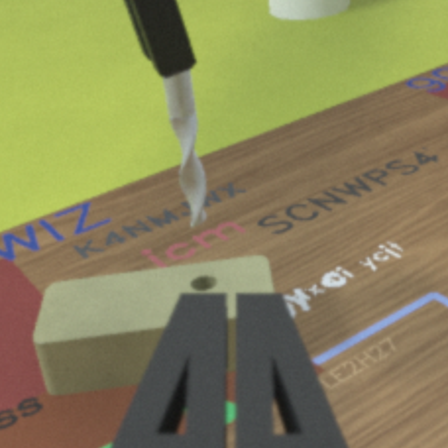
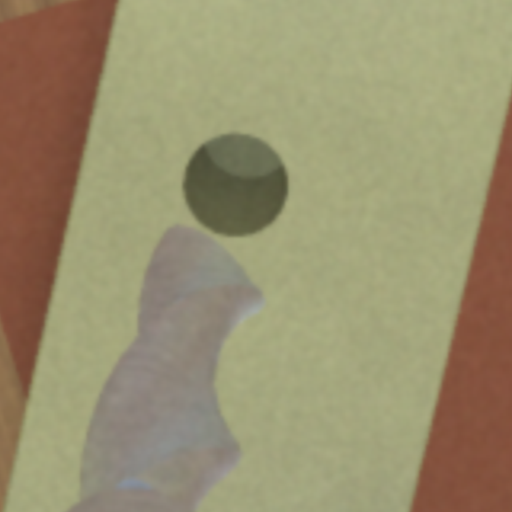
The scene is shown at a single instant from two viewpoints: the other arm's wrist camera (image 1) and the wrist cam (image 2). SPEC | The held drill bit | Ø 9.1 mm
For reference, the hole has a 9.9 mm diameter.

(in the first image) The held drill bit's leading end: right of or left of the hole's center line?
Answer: right

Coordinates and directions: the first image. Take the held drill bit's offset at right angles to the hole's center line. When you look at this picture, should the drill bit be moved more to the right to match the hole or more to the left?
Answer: left
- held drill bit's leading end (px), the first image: (198, 220)
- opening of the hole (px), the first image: (203, 283)
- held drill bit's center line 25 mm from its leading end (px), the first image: (188, 155)
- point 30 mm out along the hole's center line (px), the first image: (192, 210)
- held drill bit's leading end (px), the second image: (209, 270)
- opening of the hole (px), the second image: (235, 185)
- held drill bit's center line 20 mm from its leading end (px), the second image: (179, 387)
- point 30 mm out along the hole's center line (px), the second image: (203, 313)
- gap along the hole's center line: 26 mm
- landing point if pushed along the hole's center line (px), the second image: (236, 168)
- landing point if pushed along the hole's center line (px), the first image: (208, 282)

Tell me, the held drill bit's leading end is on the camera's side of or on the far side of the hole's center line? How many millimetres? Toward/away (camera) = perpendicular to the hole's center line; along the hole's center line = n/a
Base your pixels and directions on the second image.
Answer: 2 mm to the camera's side

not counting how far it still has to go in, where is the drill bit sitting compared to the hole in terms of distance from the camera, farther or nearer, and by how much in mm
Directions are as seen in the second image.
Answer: nearer, 2 mm

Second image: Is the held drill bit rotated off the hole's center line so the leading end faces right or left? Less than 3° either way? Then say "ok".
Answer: ok

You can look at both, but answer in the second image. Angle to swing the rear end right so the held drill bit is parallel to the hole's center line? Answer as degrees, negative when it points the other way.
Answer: -0.1
